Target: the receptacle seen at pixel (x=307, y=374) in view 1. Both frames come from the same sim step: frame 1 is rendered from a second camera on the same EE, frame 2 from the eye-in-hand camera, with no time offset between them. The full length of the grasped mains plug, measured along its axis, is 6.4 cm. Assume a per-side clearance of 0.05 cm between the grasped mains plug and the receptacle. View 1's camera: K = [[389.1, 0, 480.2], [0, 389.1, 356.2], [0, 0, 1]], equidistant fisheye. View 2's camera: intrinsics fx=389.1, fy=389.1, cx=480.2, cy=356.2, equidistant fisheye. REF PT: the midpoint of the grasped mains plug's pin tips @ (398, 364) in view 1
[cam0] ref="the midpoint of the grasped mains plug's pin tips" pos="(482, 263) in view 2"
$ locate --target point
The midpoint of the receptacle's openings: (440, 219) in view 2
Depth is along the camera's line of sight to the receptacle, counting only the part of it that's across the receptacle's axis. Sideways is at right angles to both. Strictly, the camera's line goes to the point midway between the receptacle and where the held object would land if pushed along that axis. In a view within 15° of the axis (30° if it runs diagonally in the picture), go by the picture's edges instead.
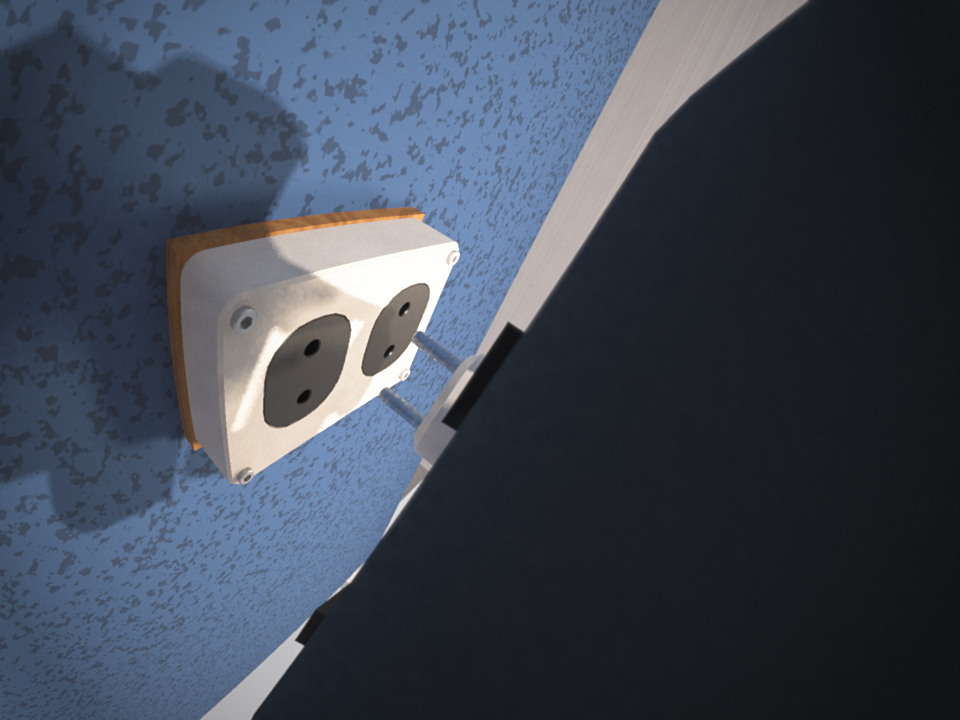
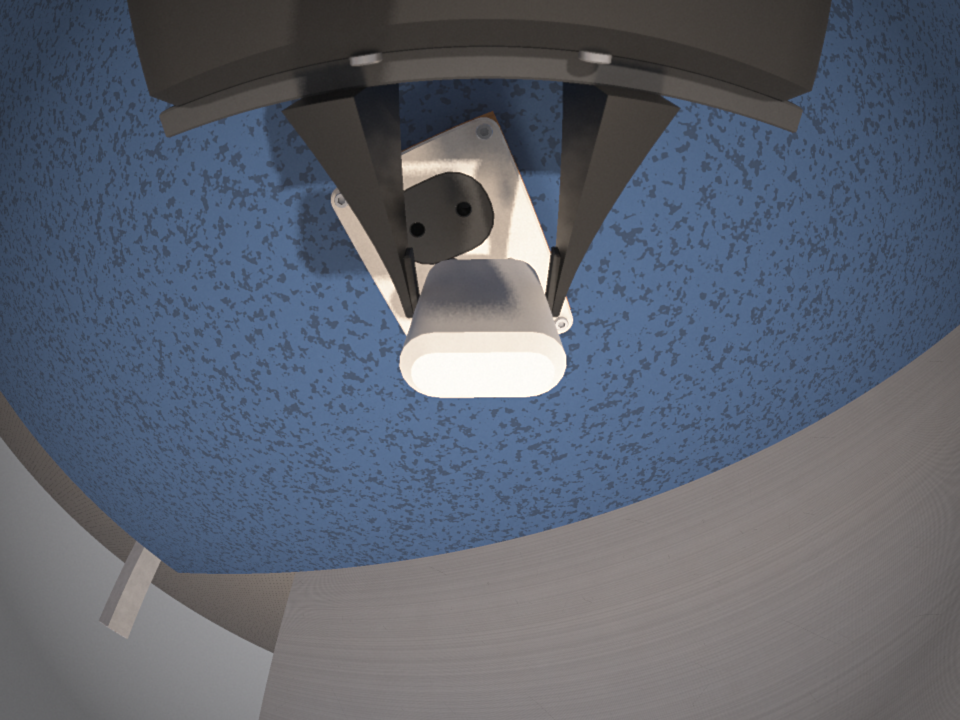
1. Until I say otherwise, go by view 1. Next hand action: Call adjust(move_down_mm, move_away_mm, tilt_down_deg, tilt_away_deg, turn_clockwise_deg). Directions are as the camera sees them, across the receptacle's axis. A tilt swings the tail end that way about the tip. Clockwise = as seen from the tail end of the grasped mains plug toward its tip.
adjust(18.7, -4.2, 0, 0, -23)
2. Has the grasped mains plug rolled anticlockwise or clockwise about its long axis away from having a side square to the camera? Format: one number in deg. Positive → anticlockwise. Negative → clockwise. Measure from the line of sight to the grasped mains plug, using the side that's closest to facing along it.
18.5
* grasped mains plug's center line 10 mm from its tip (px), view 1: (425, 385)
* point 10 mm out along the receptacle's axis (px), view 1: (331, 396)
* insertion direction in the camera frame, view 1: [-0.80, -0.57, 0.20]
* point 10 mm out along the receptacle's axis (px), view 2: (437, 225)
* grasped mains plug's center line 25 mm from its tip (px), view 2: (482, 292)
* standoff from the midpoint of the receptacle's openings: 17.8 mm
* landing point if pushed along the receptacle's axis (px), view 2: (482, 247)
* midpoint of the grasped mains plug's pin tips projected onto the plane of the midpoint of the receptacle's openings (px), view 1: (354, 329)
